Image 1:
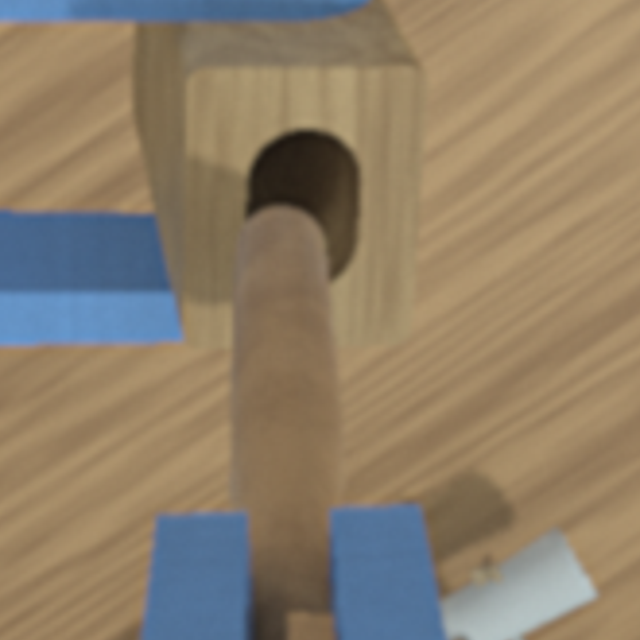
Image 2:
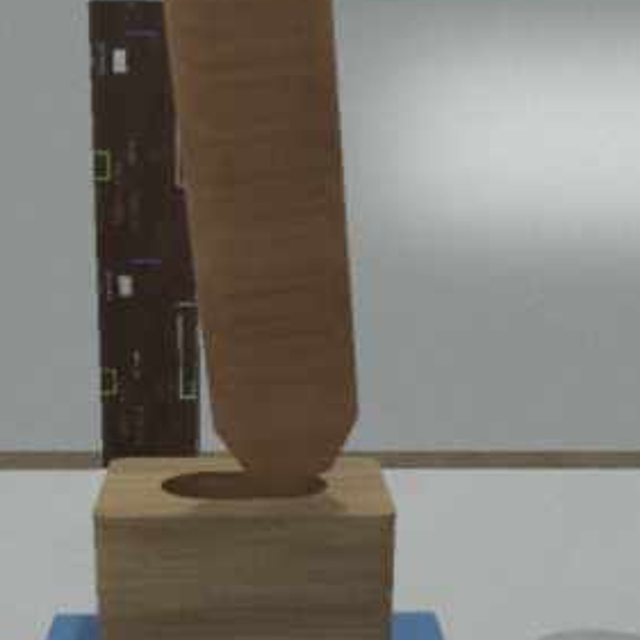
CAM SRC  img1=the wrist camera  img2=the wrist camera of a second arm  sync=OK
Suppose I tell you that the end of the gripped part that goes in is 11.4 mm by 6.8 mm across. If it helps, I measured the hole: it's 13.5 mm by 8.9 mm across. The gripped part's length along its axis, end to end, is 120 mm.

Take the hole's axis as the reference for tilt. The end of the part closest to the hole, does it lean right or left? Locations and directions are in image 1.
It leans right.
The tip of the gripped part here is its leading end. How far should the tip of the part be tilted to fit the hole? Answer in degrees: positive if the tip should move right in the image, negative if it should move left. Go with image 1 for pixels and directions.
-5°
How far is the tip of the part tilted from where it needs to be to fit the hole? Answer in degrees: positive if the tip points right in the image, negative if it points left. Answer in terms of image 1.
+5°
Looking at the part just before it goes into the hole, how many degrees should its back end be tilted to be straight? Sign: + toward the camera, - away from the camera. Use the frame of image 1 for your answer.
-7°
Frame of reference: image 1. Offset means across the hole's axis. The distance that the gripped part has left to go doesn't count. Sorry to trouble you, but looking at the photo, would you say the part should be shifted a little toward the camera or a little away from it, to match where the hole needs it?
toward
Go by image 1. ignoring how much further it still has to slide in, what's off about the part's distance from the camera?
it's too far
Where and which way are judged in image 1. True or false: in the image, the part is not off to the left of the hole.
False
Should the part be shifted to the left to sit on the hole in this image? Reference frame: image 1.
No
